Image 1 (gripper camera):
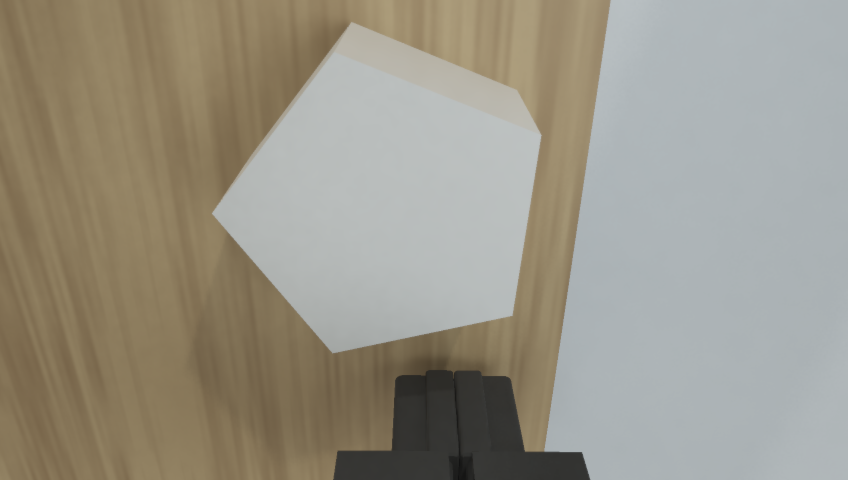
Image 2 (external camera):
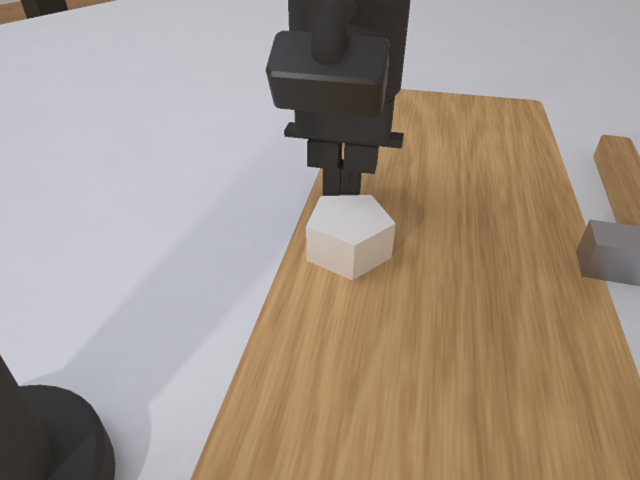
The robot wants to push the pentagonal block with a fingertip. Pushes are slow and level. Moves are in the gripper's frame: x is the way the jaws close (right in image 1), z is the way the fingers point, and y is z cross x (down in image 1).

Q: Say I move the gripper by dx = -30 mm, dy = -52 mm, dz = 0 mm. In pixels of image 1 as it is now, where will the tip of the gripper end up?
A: [322, 201]

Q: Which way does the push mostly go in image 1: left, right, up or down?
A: up

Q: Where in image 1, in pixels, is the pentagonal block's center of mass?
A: [390, 191]

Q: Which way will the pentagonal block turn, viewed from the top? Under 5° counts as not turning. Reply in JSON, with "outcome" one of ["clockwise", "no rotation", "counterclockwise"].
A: {"outcome": "clockwise"}

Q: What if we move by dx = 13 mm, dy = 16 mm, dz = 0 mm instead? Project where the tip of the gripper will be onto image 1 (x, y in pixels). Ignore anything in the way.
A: [501, 442]

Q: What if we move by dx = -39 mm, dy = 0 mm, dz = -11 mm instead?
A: [288, 425]

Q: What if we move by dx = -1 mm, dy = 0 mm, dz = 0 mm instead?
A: [449, 394]
